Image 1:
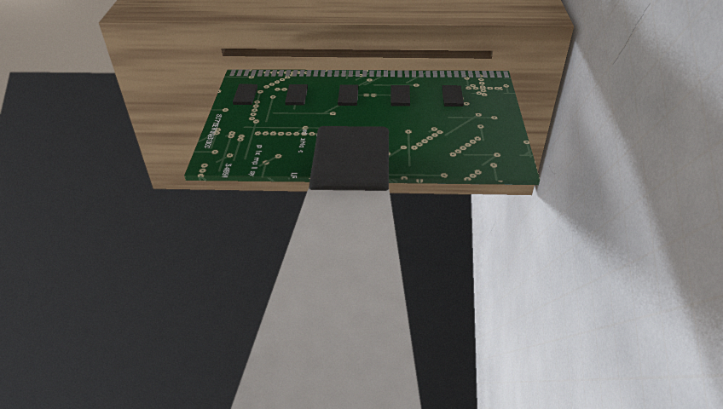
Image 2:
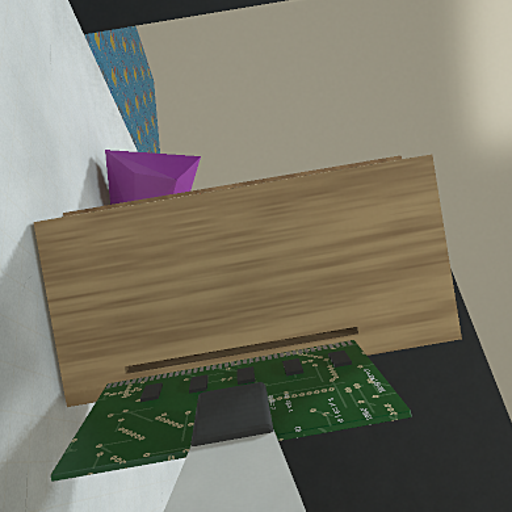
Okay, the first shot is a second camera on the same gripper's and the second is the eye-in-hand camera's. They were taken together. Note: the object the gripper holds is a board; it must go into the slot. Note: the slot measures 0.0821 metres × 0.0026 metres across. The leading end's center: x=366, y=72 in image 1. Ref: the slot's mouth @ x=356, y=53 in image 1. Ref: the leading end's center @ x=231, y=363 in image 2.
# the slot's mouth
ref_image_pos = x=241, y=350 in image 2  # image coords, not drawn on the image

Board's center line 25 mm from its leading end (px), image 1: x=363, y=121
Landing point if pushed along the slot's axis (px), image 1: x=368, y=53

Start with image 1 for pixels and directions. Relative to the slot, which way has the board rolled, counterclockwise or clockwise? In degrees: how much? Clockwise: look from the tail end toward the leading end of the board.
0 deg

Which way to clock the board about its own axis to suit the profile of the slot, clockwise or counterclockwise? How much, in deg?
0 deg
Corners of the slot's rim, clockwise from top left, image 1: x=224, y=48, x=490, y=50, x=488, y=58, x=225, y=56

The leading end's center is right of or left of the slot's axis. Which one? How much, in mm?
Right, 3.6 mm

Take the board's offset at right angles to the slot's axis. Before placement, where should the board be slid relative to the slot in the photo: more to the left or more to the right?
It should be slid more to the left.
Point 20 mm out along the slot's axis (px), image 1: x=352, y=88
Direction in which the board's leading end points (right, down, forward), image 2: [-0.01, -0.02, 1.00]
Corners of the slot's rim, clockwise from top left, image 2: x=126, y=366, x=354, y=327, x=355, y=334, x=128, y=373

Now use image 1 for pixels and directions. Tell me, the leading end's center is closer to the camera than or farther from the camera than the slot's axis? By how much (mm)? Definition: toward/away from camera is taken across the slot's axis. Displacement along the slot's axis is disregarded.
Closer, 0.3 mm
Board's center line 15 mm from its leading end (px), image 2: x=231, y=383
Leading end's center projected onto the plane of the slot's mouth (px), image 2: x=231, y=352
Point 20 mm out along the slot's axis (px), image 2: x=243, y=373

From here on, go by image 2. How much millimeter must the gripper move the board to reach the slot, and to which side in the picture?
3.6 mm to the right

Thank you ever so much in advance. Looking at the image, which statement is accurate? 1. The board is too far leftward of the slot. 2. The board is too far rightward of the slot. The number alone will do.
1
